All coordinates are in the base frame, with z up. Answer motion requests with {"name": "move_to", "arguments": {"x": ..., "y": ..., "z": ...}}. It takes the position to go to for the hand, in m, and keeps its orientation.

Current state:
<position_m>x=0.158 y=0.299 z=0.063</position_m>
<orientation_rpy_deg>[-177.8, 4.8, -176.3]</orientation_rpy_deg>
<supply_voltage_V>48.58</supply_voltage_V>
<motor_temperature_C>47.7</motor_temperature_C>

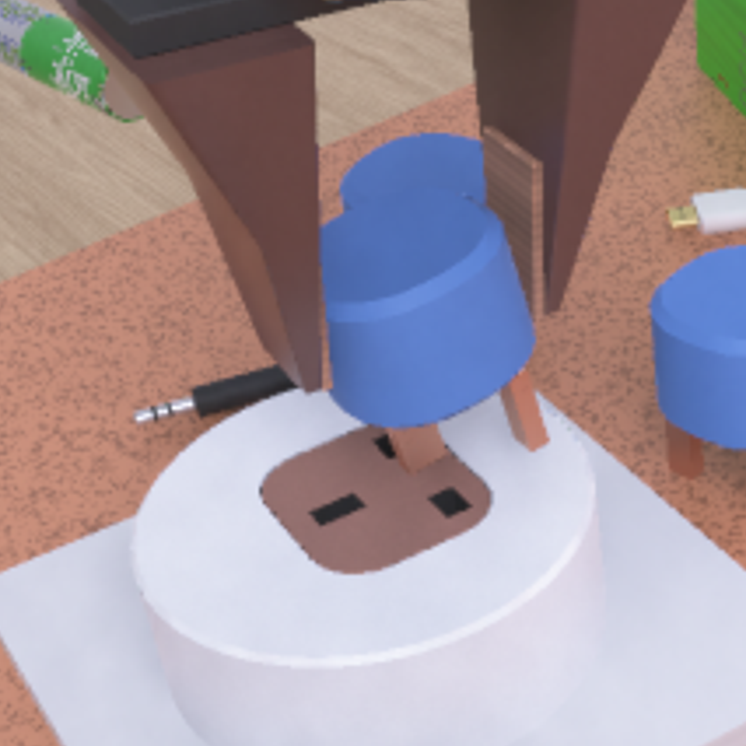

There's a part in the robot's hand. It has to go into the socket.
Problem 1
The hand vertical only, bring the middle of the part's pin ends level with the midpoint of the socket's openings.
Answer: {"name": "move_to", "arguments": {"x": 0.158, "y": 0.299, "z": 0.060}}
